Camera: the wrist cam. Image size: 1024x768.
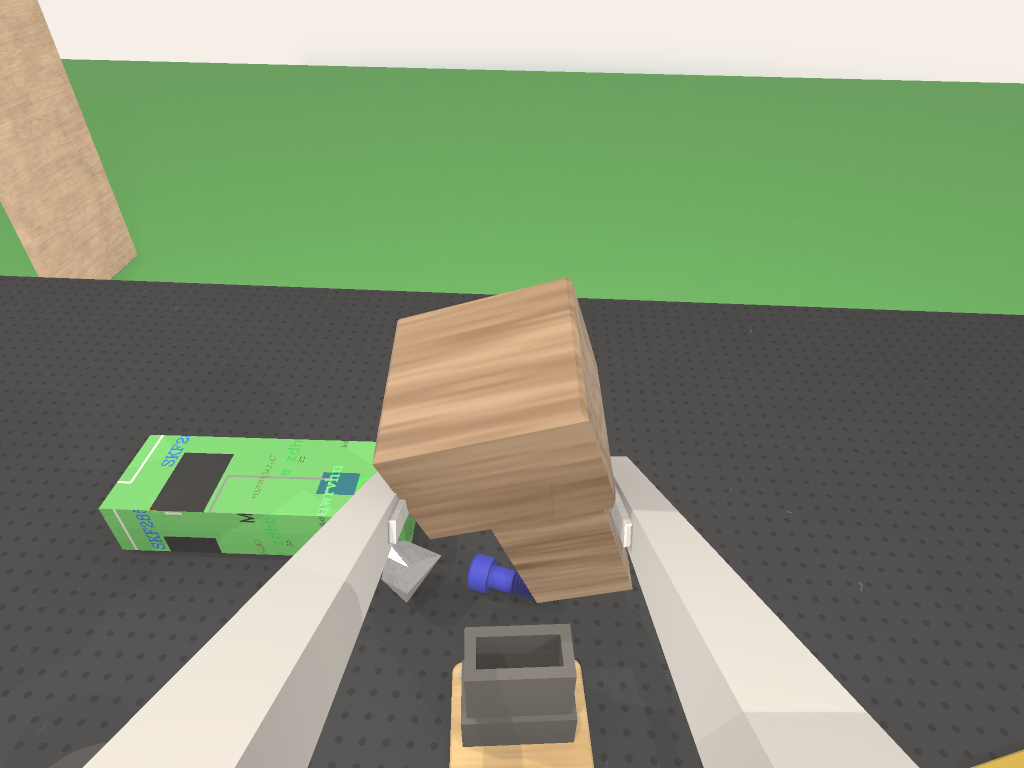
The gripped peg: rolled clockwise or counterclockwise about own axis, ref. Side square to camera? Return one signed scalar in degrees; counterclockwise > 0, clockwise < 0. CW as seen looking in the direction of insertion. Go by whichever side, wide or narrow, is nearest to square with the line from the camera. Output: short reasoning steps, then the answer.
Across its bottom, its midline runs from [541, 586] to [626, 574]
Square to the camera, that would run from [544, 599] to [622, 561]
So it's rolled about 19° clockwise
Answer: -19

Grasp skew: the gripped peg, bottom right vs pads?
yes

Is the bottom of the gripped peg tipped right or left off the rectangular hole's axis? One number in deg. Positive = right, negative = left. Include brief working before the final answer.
Bottom at [583, 580]
50 mm back along its center line: [539, 489]
If it were straight, that would be at [599, 463]
The difference has a component of 57.4 px left
At about 4.04 px/mm, that's 57.4 / 4.04 = 14.2 mm
Its top leans asin(14.2 / 50) = 16° that way, so its bottom points right
Answer: 16

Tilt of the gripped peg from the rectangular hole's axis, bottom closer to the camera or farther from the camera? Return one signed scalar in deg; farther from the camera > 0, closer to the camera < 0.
10

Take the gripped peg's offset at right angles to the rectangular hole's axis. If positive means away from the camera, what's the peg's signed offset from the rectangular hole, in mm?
+4.8 mm

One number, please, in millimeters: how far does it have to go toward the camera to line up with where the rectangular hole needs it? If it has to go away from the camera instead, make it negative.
+4.8 mm

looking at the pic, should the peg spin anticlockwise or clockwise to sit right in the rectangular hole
anticlockwise

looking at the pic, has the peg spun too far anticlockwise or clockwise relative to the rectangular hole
clockwise

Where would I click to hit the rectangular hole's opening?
[519, 651]

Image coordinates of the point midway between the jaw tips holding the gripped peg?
[511, 462]

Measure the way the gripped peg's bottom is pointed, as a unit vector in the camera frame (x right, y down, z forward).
[0.29, 0.66, 0.69]

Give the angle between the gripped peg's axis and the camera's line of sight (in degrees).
28

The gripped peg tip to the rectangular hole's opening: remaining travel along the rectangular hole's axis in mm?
36.5 mm

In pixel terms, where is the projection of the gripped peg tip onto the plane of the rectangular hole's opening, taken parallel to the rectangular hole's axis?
[574, 644]

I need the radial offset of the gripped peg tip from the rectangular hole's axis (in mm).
18.8
